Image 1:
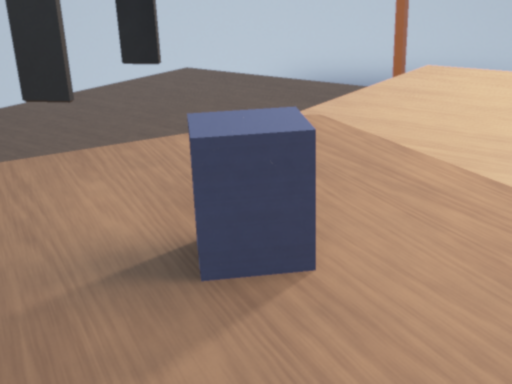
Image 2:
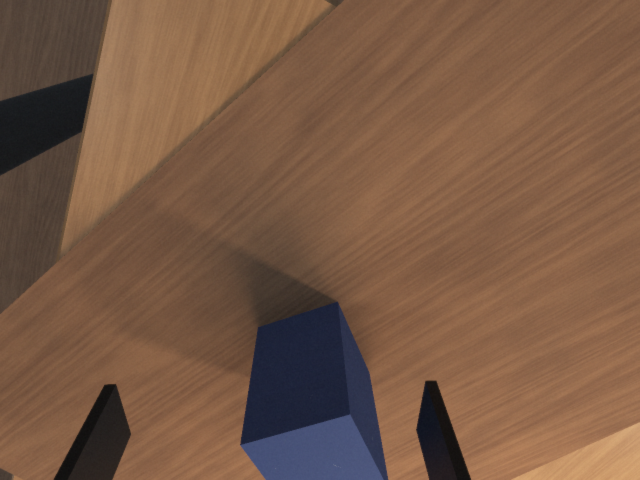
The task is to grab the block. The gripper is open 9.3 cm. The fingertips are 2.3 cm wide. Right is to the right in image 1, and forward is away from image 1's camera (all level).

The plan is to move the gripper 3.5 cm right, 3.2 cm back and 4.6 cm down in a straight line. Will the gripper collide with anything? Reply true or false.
true
